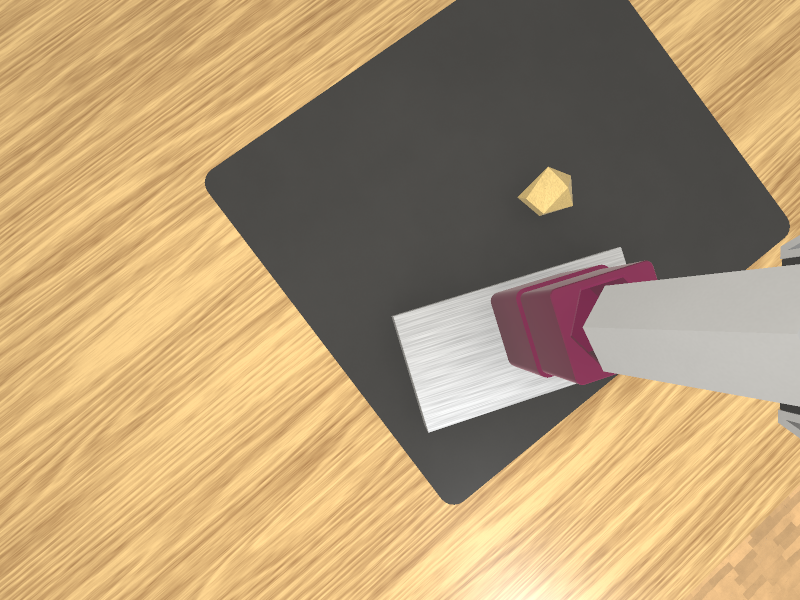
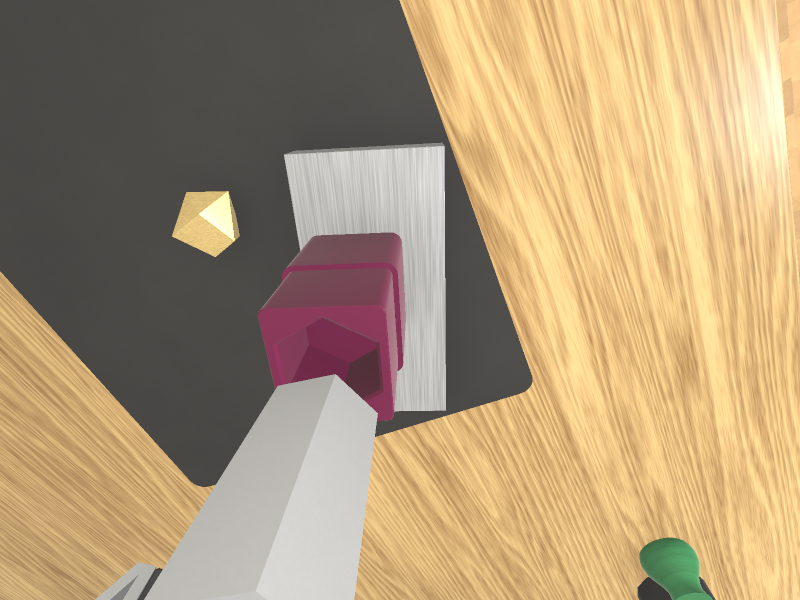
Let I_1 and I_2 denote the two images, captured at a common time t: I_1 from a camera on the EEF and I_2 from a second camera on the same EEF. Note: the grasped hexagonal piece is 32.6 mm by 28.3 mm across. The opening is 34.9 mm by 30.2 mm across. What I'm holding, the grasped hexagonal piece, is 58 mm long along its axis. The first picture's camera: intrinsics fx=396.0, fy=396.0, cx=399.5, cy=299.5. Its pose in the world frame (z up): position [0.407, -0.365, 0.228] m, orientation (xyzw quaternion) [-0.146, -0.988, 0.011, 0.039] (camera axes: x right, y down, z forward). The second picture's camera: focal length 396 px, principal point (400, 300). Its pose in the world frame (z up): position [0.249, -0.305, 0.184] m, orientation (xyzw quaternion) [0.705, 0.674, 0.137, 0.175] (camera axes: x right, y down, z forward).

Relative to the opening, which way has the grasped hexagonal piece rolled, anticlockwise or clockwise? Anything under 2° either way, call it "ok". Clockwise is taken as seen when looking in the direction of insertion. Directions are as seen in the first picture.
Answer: clockwise
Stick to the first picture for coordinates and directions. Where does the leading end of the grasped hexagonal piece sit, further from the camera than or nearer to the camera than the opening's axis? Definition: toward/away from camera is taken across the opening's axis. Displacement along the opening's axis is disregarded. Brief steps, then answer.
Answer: The first picture: tip at (625, 329), opening at (615, 322)
The second picture: tip at (321, 424), opening at (329, 369)
Let g be the gap along the axis, d the offset away from the first picture's camera, and s the offset downward in the first picture
s ≈ 2.4 mm
In the first picture it looks 2.9 mm out along the axis: 0.54 g + 0.84 d - 0.01 s = 2.9
In the second picture it looks 15.1 mm out along the axis: 0.61 g - 0.79 d - 0.05 s = 15.1
Solving: g = 16.1 mm, d = -6.9 mm
Answer: nearer
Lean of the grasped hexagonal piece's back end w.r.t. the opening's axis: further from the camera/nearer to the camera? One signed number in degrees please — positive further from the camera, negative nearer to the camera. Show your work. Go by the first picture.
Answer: If it were straight, the grasped hexagonal piece would be seen about 34° from end-on
It's seen about 42° from end-on
Its back end leans 42 - 34 = 8° further from the camera, so its tip points nearer to the camera
Answer: 8
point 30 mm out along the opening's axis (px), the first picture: (676, 324)
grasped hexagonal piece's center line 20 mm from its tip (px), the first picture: (679, 331)
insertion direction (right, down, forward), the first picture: [-0.07, 0.03, 1.00]
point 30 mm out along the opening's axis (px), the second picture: (304, 442)
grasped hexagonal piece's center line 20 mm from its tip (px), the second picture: (303, 475)
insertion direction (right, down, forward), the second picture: [0.04, -0.43, 0.90]
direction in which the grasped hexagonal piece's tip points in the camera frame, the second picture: [0.02, -0.29, 0.96]
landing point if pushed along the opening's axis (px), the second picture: (332, 388)
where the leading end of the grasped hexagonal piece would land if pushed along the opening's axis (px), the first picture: (597, 327)
